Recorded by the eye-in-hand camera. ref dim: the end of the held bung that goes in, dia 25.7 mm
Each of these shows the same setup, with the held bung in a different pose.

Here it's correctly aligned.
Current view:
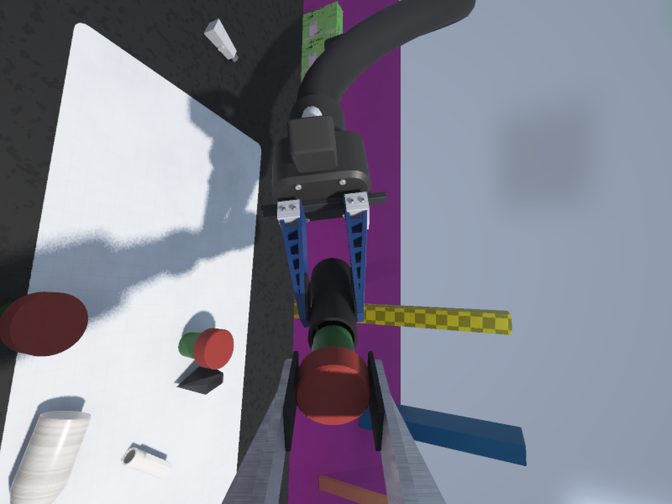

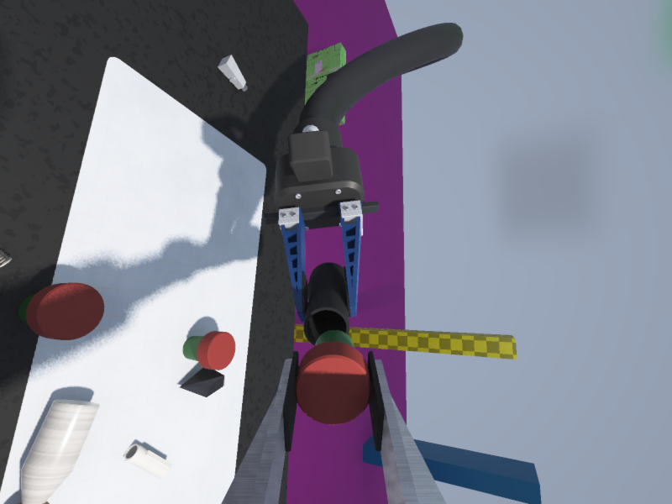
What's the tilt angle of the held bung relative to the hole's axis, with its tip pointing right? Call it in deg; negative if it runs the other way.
1
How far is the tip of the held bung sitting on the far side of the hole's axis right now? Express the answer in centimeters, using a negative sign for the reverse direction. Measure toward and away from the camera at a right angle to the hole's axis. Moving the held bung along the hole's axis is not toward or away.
0.2
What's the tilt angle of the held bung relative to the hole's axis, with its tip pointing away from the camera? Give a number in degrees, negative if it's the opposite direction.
5
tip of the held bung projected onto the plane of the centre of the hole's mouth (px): x=334, y=331

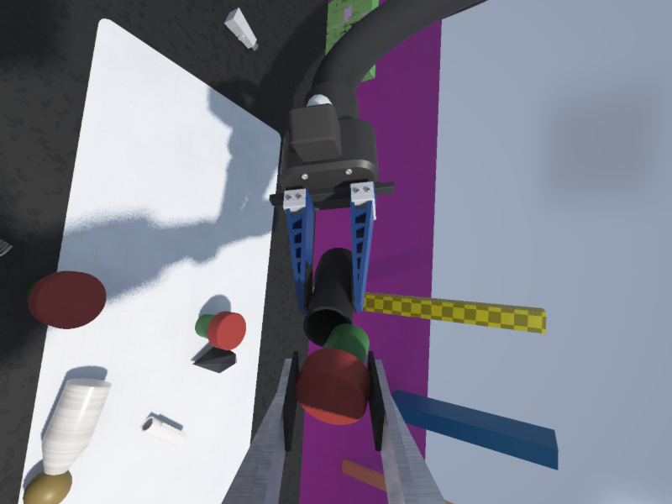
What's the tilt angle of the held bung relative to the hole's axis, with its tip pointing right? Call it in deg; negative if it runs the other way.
10
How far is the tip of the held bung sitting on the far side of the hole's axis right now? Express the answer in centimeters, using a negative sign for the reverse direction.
0.1
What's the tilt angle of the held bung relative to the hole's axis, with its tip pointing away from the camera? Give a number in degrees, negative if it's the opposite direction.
-5
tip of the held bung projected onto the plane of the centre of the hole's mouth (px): x=350, y=332

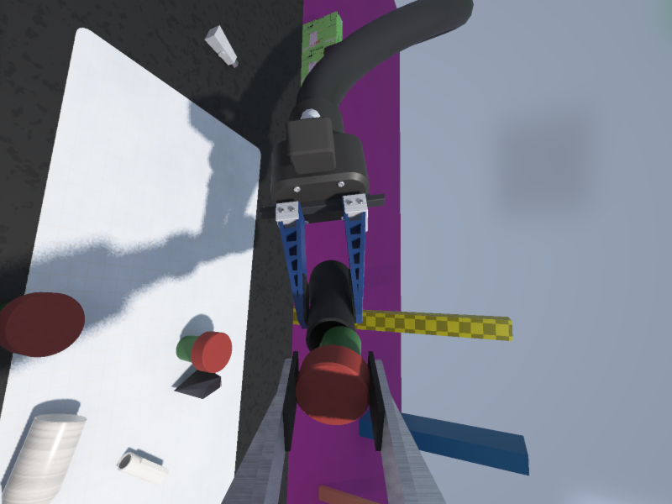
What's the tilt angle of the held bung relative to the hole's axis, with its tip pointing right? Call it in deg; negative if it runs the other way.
8
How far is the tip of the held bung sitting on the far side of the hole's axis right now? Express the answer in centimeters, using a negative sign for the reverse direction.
0.1
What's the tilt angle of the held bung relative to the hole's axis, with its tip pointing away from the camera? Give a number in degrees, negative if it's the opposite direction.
1
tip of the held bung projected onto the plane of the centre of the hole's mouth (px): x=341, y=341

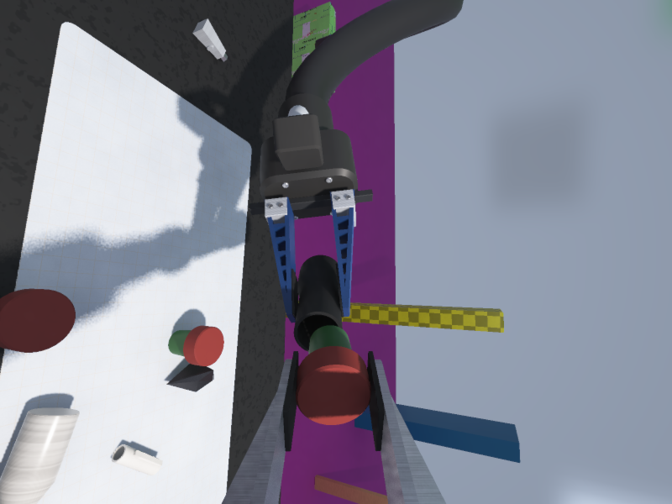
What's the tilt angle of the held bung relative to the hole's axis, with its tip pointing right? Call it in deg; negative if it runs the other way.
-3
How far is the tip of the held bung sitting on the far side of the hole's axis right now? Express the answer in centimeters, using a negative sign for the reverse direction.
0.1
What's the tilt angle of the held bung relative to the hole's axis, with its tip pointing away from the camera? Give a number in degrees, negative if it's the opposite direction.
0
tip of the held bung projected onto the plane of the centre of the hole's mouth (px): x=329, y=334

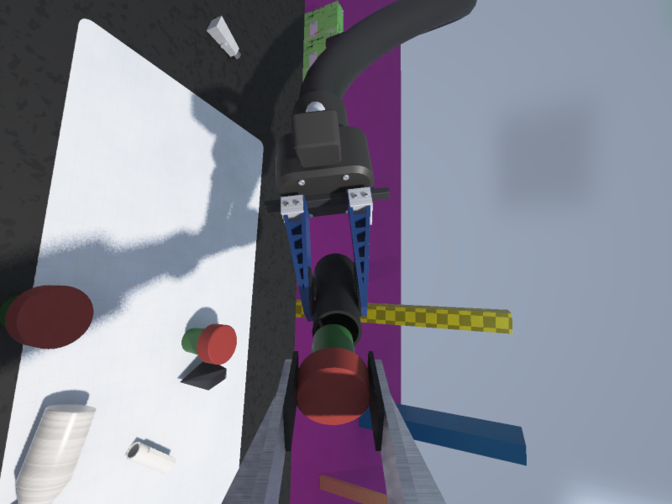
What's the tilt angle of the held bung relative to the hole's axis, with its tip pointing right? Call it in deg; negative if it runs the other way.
0
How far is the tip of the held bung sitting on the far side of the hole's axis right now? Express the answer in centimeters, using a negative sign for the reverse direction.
0.2
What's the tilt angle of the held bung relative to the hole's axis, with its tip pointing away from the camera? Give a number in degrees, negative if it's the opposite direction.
-3
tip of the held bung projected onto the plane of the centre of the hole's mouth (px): x=332, y=335
